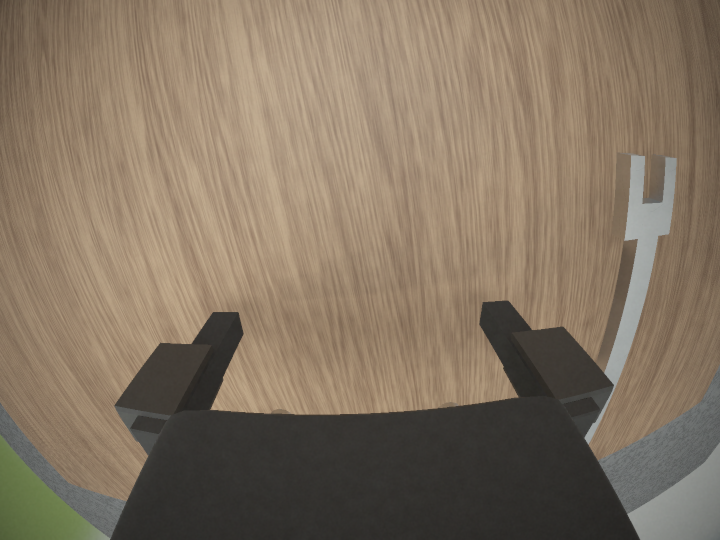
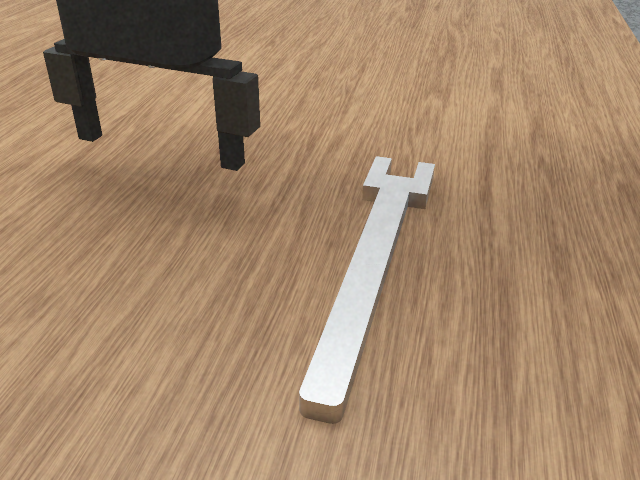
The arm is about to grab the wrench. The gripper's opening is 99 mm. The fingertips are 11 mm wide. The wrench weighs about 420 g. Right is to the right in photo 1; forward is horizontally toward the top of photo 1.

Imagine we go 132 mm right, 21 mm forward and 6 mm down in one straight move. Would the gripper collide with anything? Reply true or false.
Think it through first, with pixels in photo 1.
Path of the gripper's tip: (361, 319) to (622, 264)
Height above the table: 22 mm to 16 mm
Nothing is in the way.
Answer: false
